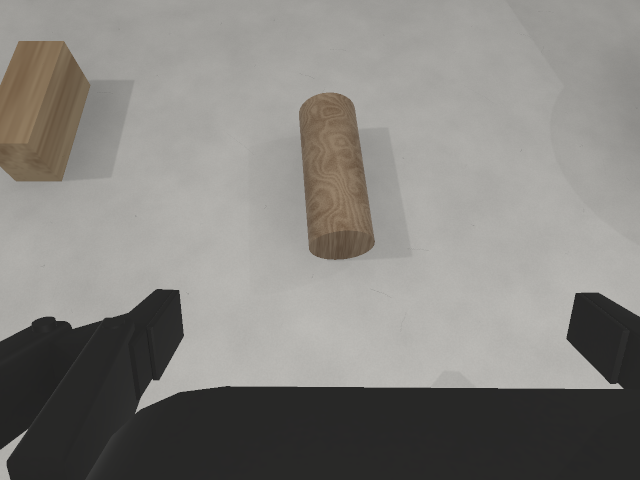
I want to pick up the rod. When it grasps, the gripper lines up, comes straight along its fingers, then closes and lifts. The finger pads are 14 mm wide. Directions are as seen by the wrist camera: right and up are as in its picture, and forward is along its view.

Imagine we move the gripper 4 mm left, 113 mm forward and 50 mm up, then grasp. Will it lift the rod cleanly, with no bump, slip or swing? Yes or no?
Yes

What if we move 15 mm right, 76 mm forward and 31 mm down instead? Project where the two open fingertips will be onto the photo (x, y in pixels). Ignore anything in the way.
(269, 354) and (509, 356)

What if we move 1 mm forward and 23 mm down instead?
(183, 397) and (567, 400)

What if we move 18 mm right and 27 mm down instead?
(248, 413) and (636, 415)

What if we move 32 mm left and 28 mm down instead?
(63, 417) and (451, 419)

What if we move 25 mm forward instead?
(205, 300) and (527, 303)

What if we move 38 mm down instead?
(182, 453) and (570, 456)

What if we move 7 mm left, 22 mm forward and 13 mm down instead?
(182, 342) and (511, 344)

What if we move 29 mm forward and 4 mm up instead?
(208, 288) and (521, 290)
